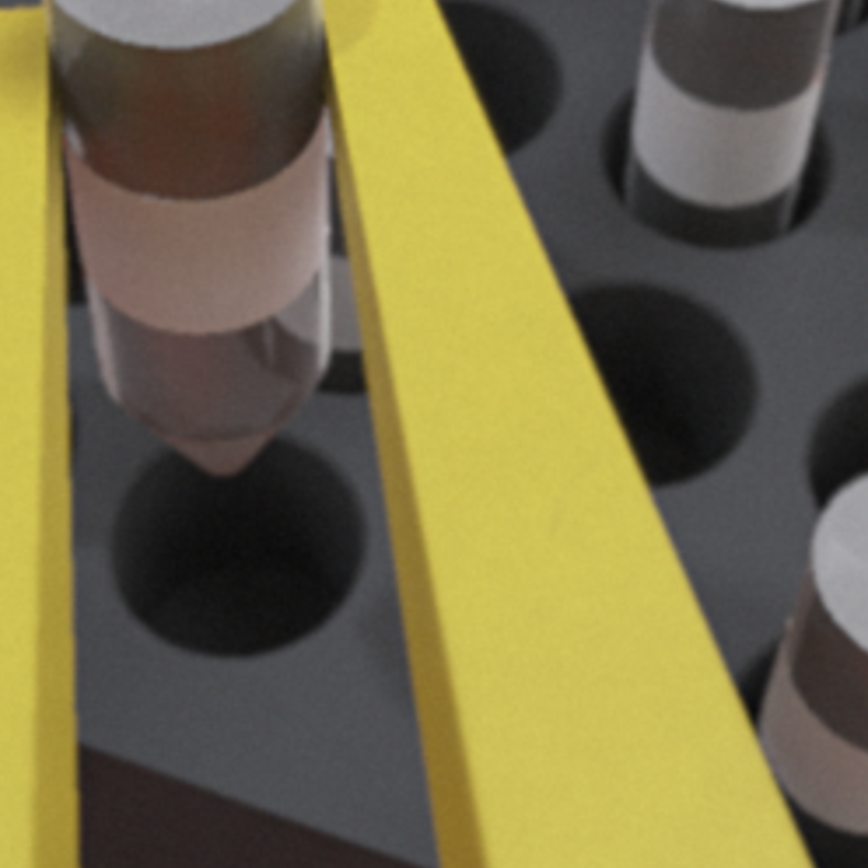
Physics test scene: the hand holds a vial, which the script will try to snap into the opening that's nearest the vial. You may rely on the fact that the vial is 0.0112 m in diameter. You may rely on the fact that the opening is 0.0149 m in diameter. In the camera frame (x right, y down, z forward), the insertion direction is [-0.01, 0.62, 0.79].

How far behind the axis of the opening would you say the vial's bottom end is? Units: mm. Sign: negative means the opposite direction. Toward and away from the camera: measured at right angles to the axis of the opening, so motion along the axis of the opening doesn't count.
-4
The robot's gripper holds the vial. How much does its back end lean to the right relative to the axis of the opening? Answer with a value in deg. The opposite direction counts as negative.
+0.3
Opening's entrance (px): (236, 538)
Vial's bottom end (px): (223, 451)
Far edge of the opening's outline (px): (225, 430)
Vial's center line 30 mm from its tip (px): (191, 80)
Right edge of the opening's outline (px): (361, 524)
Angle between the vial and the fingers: 74.4°
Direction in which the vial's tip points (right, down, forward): [-0.02, 0.62, 0.78]
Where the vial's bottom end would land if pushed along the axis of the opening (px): (238, 605)
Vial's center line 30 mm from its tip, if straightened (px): (187, 85)
